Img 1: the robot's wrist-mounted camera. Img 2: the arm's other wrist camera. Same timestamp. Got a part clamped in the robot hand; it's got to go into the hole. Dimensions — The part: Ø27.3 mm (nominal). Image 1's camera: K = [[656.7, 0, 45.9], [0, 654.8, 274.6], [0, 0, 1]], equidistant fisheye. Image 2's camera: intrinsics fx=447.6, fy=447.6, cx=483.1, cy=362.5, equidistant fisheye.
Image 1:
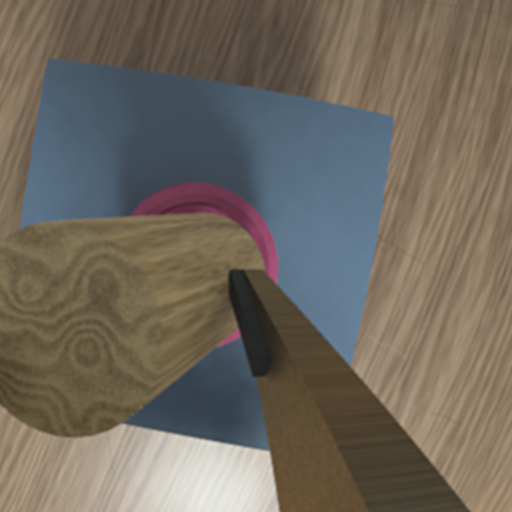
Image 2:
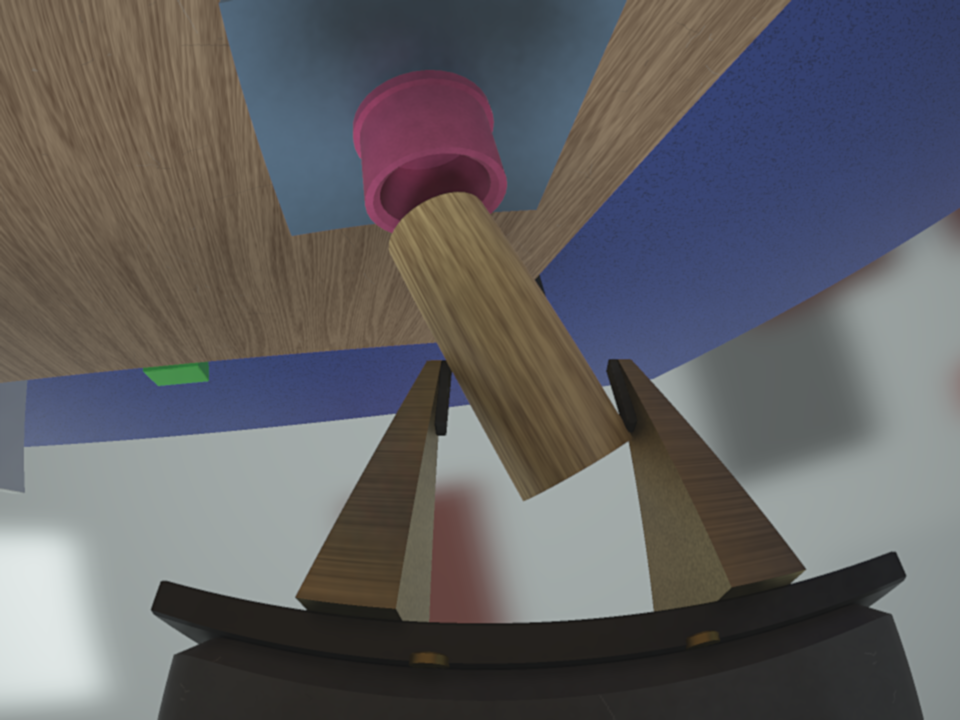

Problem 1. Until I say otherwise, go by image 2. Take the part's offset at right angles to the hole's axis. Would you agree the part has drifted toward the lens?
Yes
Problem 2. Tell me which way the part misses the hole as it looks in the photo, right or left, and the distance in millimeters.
Left, 1.6 millimeters
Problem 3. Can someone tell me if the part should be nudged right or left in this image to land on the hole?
It should be nudged right.
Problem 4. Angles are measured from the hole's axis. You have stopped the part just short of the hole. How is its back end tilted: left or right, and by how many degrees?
Right, 17°
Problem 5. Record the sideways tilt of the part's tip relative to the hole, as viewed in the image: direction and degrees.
Left, 17°
